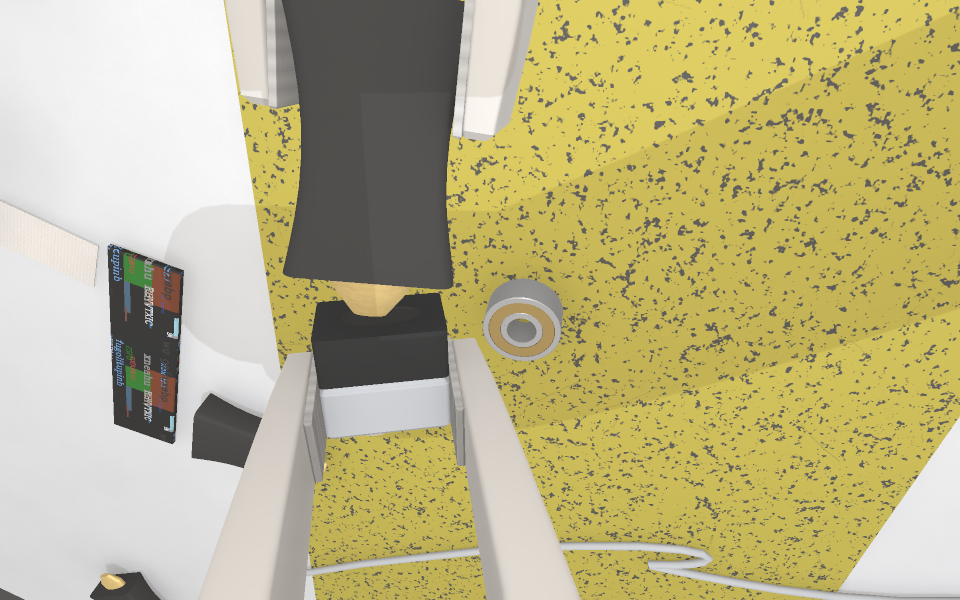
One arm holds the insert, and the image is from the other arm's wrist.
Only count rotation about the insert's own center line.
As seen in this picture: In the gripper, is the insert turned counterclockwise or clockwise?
counterclockwise
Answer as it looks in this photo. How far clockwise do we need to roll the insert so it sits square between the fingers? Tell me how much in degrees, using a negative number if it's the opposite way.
+16
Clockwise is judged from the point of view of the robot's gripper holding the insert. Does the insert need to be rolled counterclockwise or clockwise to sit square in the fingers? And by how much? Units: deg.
clockwise, 16°
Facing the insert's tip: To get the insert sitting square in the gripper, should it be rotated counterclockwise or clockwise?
counterclockwise
